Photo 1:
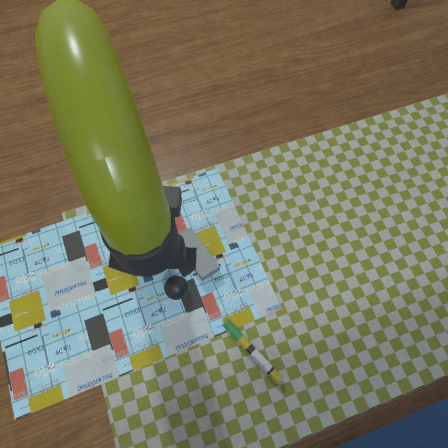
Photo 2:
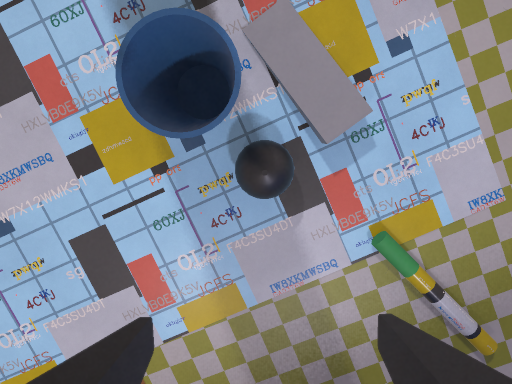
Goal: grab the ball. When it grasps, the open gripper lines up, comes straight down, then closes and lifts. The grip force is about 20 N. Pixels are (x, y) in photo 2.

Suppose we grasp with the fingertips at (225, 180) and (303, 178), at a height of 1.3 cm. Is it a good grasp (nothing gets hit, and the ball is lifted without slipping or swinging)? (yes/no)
yes
